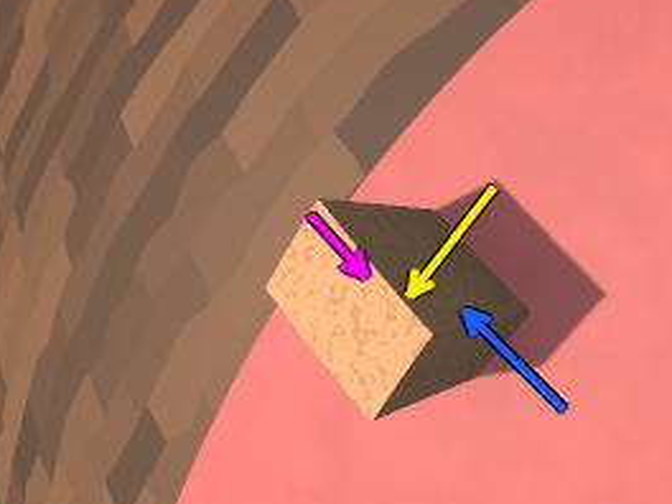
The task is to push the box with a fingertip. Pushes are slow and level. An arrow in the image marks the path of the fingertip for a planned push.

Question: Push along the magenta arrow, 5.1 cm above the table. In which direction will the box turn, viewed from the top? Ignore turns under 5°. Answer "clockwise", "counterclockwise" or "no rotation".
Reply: no rotation
